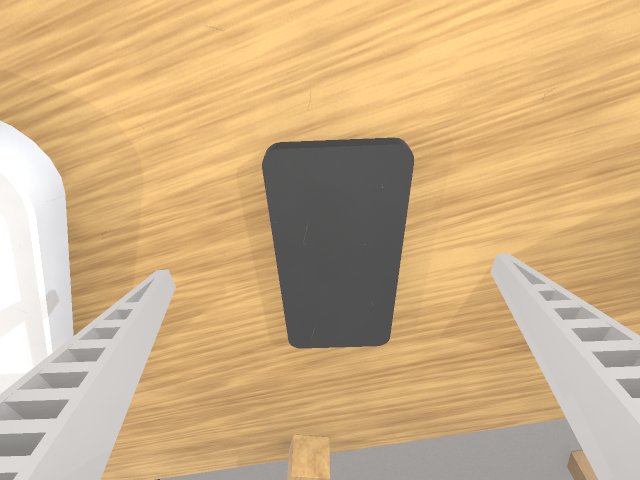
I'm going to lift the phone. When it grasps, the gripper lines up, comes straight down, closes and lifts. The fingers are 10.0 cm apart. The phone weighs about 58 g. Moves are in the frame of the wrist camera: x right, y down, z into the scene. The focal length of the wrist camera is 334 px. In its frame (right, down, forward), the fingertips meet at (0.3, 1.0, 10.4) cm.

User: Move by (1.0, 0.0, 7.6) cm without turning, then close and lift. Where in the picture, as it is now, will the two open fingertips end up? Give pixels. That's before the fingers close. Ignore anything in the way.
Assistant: (251, 262) and (437, 253)

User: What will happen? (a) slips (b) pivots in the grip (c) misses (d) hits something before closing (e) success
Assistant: e
